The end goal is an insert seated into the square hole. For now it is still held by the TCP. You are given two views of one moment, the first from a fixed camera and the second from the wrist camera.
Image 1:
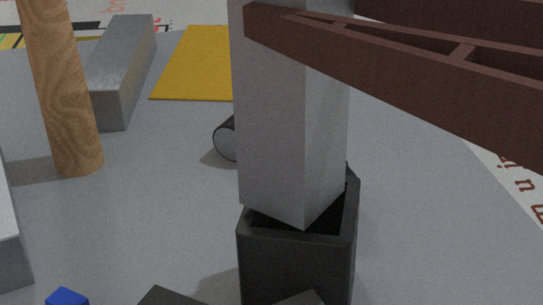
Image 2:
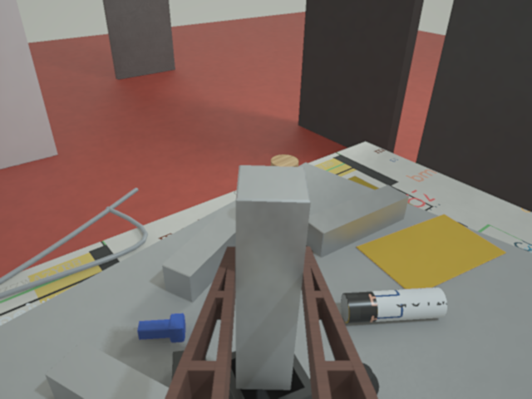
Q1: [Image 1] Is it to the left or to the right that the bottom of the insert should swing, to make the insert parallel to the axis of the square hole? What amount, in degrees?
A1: 0°

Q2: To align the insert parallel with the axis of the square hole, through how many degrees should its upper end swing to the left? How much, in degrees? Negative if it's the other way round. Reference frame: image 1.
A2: 0

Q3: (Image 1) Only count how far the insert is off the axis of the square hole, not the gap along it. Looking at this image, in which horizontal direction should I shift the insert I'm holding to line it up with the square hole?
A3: To the right.

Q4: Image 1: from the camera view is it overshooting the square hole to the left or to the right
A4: to the left

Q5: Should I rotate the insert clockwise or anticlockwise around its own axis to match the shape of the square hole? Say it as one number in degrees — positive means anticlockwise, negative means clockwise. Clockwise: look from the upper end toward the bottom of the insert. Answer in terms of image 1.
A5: 24

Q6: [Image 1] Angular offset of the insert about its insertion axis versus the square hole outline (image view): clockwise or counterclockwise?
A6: clockwise
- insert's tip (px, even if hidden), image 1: (292, 198)
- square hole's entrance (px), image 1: (301, 203)
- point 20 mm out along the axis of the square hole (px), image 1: (300, 155)
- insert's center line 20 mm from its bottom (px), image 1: (292, 149)
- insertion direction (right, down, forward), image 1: [0.03, 0.83, 0.56]
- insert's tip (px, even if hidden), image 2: (263, 366)
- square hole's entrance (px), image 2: (265, 373)
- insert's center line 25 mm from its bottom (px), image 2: (264, 332)
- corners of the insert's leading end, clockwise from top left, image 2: (239, 346), (286, 347), (288, 389), (237, 388)
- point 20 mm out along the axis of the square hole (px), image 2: (266, 347)
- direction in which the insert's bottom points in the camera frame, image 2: [-0.03, 0.85, 0.53]
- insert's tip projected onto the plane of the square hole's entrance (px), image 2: (263, 369)
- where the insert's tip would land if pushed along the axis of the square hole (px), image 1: (292, 202)

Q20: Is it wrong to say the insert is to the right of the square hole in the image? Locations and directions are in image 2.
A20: Yes

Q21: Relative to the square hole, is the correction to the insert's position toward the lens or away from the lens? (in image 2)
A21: Toward the lens
